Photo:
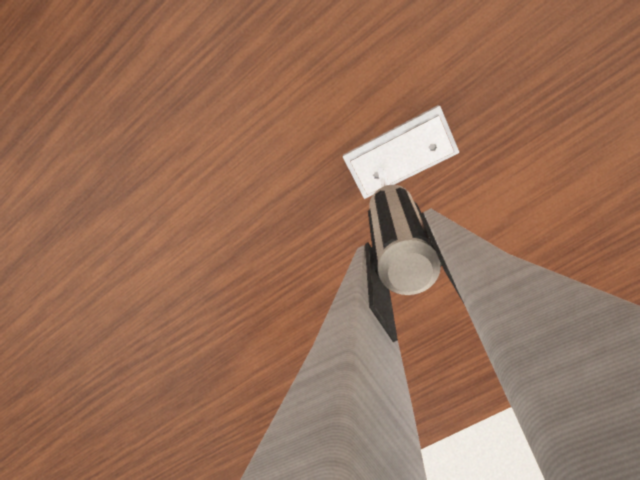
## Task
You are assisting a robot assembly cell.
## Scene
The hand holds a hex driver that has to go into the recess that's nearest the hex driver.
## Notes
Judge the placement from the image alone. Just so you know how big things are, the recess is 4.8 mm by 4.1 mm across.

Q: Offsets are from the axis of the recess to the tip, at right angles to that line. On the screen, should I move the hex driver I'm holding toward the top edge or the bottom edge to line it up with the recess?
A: bottom
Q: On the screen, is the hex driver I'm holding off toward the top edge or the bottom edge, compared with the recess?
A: top
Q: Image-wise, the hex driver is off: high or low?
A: High
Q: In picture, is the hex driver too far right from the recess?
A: Yes
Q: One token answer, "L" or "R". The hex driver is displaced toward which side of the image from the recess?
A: R
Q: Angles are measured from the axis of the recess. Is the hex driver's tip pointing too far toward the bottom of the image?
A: No
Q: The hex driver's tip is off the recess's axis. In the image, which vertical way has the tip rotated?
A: Up
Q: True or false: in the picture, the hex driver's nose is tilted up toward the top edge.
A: True
